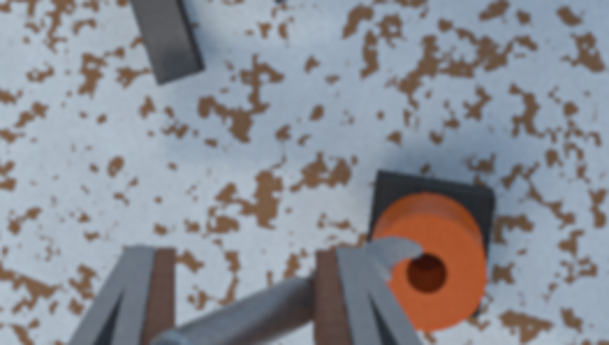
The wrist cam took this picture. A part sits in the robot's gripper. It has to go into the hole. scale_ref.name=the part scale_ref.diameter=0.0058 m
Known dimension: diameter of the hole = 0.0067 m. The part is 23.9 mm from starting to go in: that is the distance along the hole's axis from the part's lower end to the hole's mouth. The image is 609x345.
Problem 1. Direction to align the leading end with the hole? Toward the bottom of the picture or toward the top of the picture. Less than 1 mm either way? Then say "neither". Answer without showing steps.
Down
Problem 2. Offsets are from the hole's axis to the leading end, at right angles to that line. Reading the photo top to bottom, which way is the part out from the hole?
Toward the top
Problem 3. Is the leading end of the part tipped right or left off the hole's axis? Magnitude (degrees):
19° right
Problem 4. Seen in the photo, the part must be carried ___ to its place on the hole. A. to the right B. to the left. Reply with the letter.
A
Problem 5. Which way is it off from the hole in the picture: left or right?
Left
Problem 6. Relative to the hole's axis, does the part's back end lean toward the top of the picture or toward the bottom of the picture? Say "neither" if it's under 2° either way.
neither
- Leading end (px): (403,249)
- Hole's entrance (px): (426,273)
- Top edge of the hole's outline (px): (426,252)
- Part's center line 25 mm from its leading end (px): (332,284)
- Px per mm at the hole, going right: 6.3
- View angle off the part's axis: 23°
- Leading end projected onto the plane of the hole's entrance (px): (406,217)
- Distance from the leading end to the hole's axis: 0.009 m
